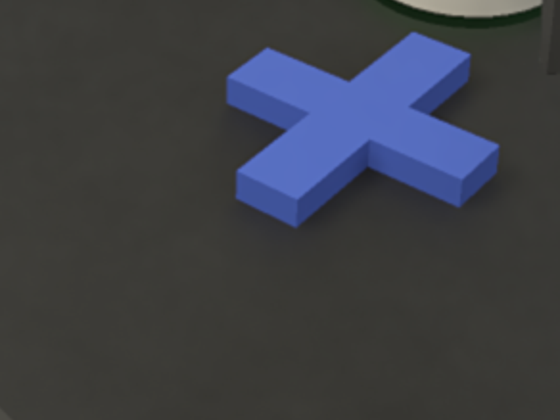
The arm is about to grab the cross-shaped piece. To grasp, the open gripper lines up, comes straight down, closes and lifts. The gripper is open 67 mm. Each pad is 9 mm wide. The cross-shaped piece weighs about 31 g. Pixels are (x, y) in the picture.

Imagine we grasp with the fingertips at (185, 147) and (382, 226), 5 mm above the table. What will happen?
It's held firmly, and lifts cleanly.
